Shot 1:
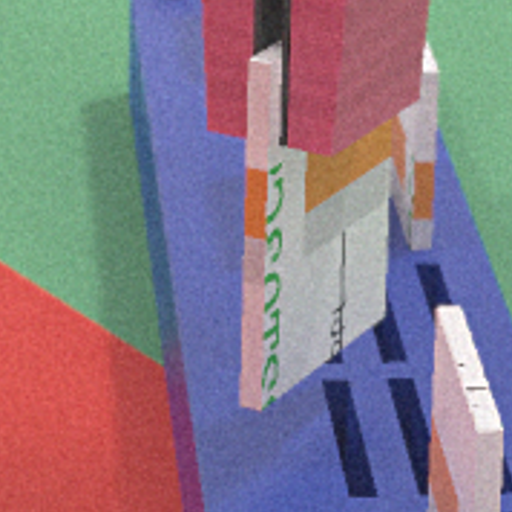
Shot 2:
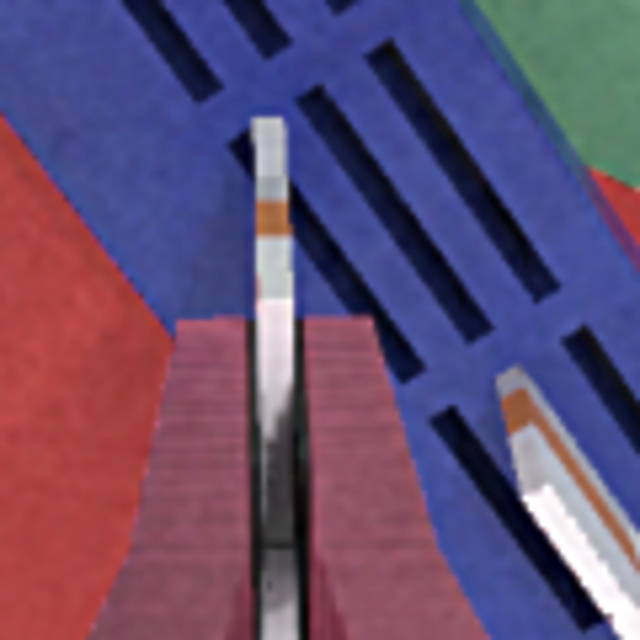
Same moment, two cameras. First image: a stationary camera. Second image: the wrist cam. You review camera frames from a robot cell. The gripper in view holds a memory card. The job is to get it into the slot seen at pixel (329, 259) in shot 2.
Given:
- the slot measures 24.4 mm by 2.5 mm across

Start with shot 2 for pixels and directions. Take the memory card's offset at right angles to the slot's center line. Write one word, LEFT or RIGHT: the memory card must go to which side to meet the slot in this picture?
RIGHT
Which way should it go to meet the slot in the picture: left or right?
Right
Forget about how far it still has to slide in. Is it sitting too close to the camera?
Yes
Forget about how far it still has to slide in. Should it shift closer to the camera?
No
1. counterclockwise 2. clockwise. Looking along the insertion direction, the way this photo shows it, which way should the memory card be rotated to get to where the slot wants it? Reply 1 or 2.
1
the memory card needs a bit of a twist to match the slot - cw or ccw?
ccw
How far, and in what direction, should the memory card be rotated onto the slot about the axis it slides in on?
33 degrees counterclockwise
